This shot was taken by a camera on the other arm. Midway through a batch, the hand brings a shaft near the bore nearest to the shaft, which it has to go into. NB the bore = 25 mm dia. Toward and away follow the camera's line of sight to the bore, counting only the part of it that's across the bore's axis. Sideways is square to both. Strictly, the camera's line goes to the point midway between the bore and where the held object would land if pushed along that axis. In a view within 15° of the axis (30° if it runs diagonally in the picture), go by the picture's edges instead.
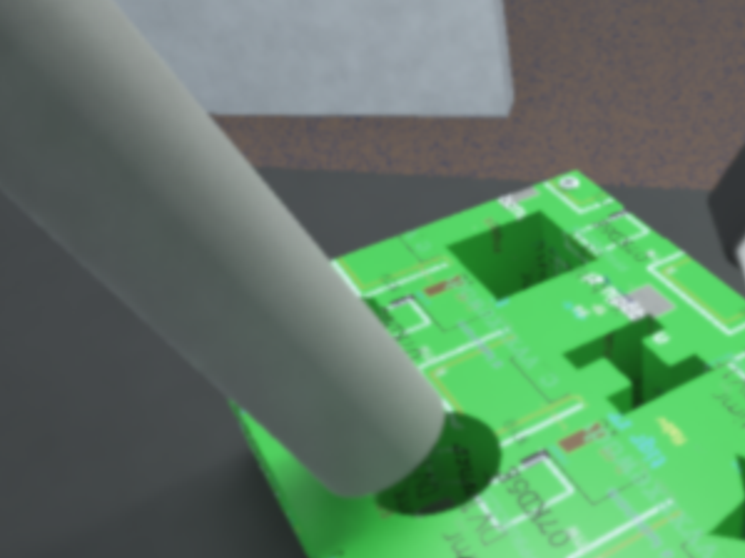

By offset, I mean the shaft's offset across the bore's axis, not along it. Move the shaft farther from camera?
No
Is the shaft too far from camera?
Yes
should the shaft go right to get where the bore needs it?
yes
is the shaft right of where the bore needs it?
no
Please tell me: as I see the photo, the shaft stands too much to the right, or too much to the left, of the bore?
Too much to the left
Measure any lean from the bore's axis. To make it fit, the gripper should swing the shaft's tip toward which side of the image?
Left
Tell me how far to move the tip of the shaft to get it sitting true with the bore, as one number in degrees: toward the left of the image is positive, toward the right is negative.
21°
